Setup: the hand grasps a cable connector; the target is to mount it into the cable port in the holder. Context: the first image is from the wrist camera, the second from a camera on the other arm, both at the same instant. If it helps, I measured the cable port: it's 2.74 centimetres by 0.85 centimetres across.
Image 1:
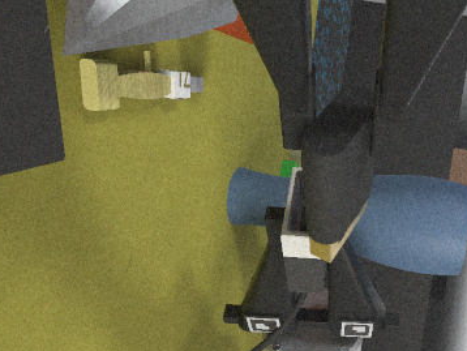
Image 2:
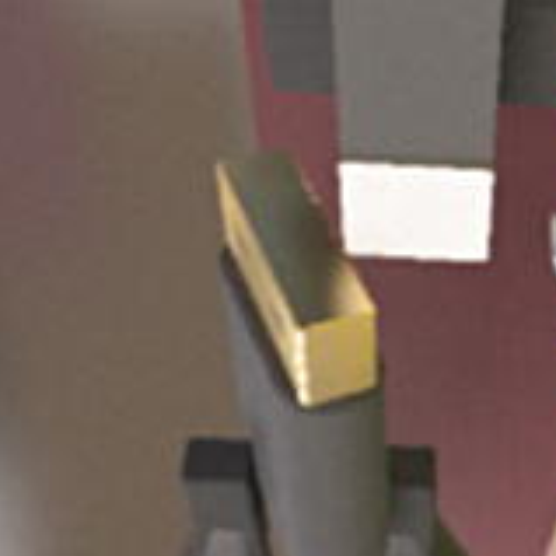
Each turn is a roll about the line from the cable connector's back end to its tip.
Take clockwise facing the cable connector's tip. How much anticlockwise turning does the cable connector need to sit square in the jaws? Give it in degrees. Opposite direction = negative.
-25
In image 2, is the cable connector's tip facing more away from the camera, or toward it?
Toward
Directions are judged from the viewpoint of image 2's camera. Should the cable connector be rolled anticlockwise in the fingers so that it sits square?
No
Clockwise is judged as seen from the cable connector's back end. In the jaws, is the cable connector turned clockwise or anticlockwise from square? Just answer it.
Clockwise
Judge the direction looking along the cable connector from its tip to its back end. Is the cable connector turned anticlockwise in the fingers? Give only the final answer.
Yes
